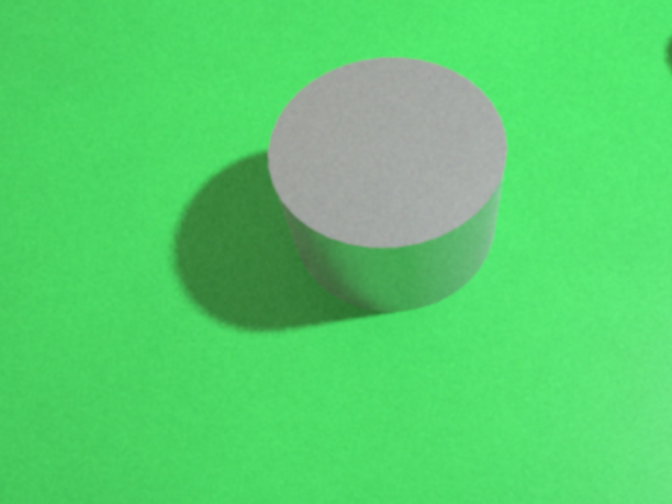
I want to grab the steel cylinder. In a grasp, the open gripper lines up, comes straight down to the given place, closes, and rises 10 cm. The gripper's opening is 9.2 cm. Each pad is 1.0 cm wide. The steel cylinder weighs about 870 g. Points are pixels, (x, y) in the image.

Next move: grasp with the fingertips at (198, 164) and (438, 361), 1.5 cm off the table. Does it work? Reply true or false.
false
